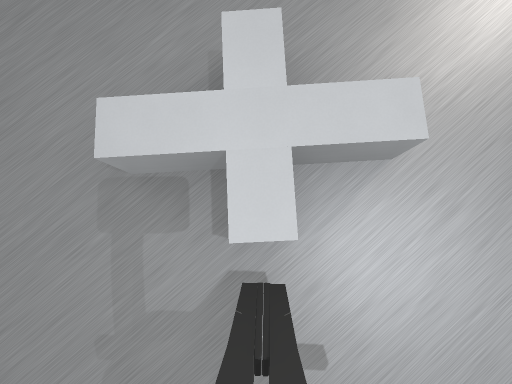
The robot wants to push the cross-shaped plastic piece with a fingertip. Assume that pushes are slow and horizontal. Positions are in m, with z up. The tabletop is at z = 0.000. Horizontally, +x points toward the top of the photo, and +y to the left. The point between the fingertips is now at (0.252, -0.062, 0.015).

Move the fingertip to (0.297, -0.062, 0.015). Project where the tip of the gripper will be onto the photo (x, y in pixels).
(262, 183)

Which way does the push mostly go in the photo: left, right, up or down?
up

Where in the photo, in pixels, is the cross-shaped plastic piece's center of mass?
(257, 131)

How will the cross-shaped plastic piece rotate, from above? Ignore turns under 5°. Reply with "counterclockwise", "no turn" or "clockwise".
no turn

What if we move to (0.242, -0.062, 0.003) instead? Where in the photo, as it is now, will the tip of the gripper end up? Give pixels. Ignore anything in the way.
(263, 307)

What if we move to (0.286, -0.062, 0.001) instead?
(263, 211)

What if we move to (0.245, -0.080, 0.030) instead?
(315, 322)

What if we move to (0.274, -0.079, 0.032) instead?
(308, 237)
